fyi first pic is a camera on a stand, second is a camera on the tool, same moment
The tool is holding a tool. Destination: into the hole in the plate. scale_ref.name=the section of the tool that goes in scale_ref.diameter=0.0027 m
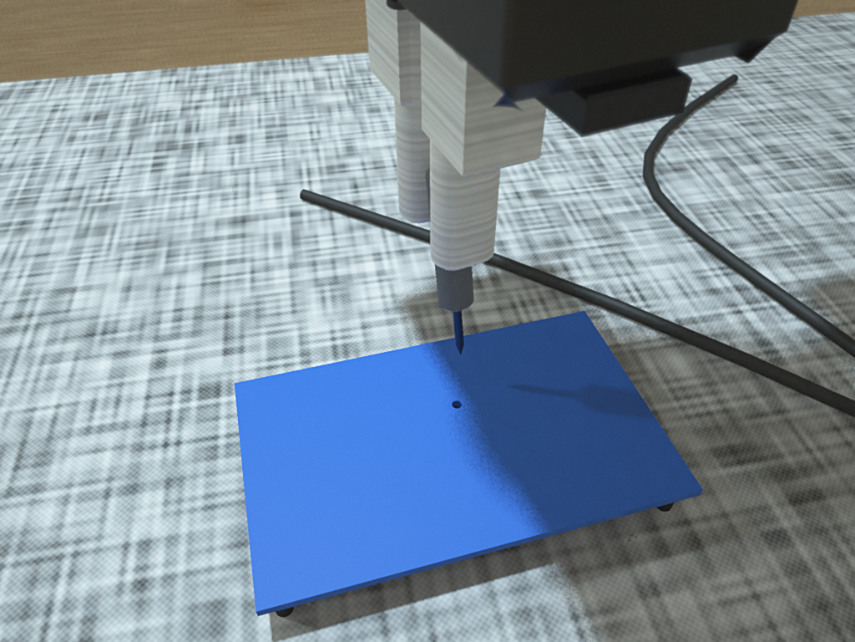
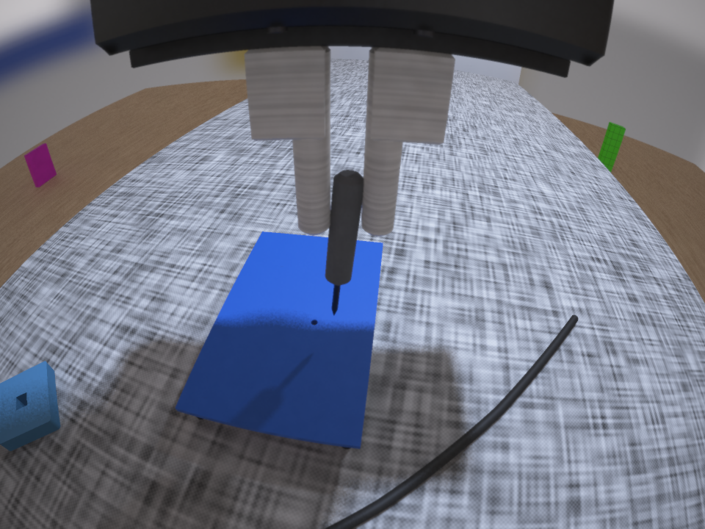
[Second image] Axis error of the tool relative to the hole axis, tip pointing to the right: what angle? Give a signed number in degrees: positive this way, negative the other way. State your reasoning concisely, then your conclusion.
Tip at (333, 315)
50 mm back along its center line: (345, 213)
If it were straight, that would be at (332, 217)
The difference has a component of 13.1 px to the right
At about 2.93 px/mm, that's 13.1 / 2.93 = 4.5 mm
Its top leans asin(4.5 / 50) = 5° that way, so its tip points to the left
Final answer: -5
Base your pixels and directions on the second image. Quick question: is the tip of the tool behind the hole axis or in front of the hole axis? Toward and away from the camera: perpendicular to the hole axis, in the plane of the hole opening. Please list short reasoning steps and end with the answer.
The second image: tip at (333, 315), hole at (314, 322)
The first image: tip at (460, 353), hole at (456, 404)
Let g be the gap along the axis, d the offset away from the second image's camera, and s the offset to the right in the second image
s ≈ 9.0 mm
In the second image it looks 2.3 mm out along the axis: 0.64 g + 0.77 d - 0.03 s = 2.3
In the first image it looks 15.7 mm out along the axis: 0.63 g - 0.41 d + 0.66 s = 15.7
Solving: g = 11.5 mm, d = -6.2 mm
Final answer: in front
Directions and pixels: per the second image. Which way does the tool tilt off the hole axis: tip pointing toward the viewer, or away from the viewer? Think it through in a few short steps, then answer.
Tip at (333, 315)
50 mm back along its center line: (345, 213)
If it were straight, that would be at (332, 217)
The difference has a component of 3.9 px away from the viewer
At about 1.59 px/mm, that's 3.9 / 1.59 = 2.5 mm
Its top leans asin(2.5 / 50) = 3° that way, so its tip points toward the viewer
Final answer: toward
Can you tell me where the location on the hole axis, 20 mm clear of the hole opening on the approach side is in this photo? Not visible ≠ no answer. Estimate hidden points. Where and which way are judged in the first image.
(458, 360)
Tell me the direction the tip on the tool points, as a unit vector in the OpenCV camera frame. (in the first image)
[0.09, 0.75, 0.65]
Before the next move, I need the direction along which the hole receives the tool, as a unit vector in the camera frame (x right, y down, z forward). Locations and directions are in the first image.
[0.01, 0.72, 0.69]
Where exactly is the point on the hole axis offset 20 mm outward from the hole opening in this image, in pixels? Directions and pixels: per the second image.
(311, 292)
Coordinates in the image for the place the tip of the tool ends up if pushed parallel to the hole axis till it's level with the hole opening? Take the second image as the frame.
(334, 331)
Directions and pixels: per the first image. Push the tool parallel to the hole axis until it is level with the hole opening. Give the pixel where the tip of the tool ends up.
(459, 378)
